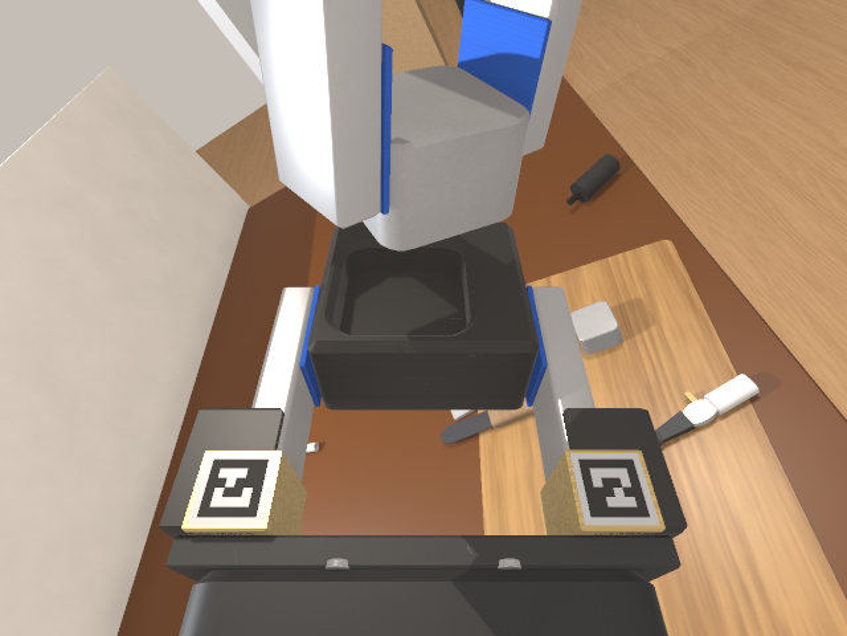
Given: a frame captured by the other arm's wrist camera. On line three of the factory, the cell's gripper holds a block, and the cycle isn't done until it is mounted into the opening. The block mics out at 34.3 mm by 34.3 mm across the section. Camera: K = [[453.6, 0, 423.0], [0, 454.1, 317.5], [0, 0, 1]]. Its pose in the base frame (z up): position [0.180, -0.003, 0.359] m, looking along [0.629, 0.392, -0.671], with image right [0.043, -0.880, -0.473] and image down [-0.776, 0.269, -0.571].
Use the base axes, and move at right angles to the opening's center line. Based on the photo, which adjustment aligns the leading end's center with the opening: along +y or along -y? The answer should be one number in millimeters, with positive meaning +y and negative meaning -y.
5.4
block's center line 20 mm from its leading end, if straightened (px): (422, 116)
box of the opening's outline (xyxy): [328, 242, 473, 331]

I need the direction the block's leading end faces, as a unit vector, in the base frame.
[-0.08, 0.48, -0.87]

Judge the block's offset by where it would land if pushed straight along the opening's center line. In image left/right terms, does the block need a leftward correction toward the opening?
Yes
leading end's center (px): (422, 199)

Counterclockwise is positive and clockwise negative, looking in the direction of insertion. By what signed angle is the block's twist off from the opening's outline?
+28°
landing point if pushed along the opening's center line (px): (423, 288)

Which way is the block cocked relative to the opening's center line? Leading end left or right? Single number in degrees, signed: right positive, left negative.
-1

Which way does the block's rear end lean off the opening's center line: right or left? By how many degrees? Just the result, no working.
right, 1 deg

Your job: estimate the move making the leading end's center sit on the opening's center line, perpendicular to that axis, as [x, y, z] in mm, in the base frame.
[2.2, 5.4, 2.7]

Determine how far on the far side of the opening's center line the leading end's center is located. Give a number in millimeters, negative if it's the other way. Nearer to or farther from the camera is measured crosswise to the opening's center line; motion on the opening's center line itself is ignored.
-2.6

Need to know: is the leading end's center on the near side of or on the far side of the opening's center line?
near side
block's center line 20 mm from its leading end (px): (424, 116)
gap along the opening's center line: 29.5 mm
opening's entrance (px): (402, 282)

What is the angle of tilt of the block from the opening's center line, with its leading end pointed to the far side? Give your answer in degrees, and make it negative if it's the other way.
0

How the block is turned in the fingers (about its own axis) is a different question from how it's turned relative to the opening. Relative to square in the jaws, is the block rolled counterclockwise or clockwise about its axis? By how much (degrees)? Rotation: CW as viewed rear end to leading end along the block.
clockwise, 14 deg

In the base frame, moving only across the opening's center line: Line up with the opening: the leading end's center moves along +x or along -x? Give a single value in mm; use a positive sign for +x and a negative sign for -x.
2.2

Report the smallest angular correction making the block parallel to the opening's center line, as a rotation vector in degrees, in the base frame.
[-1, 0, 0]
